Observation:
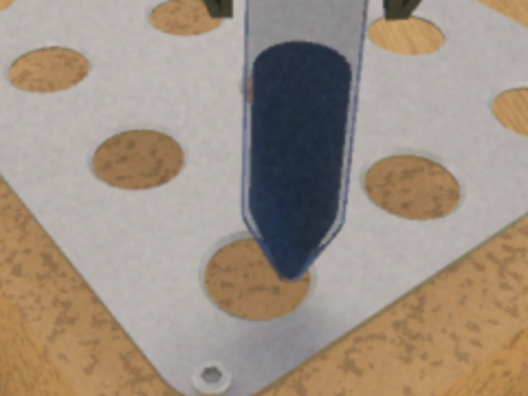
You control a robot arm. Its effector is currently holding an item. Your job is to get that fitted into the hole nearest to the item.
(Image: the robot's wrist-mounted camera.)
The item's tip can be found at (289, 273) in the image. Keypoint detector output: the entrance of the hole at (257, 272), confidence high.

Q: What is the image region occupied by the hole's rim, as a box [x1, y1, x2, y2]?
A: [204, 234, 310, 315]
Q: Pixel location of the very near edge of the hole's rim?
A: (254, 315)
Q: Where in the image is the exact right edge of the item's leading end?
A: (301, 274)
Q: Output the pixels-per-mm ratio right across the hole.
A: 5.7
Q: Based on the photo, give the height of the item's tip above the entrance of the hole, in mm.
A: 4.5
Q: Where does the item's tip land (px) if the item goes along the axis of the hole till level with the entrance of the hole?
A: (287, 292)
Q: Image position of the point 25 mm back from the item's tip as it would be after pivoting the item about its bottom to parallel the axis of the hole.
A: (295, 161)
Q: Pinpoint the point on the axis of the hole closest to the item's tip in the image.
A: (258, 254)
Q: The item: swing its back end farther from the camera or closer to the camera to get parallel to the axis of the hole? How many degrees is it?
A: 1° farther
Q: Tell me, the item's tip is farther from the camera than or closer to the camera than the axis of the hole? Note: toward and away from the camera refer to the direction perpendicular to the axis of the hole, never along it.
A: Closer
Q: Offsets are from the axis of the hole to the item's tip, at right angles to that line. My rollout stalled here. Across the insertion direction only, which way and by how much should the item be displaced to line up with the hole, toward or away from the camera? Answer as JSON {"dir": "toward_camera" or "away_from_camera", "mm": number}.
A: {"dir": "away_from_camera", "mm": 3.9}
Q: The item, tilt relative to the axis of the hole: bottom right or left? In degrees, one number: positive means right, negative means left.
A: 0
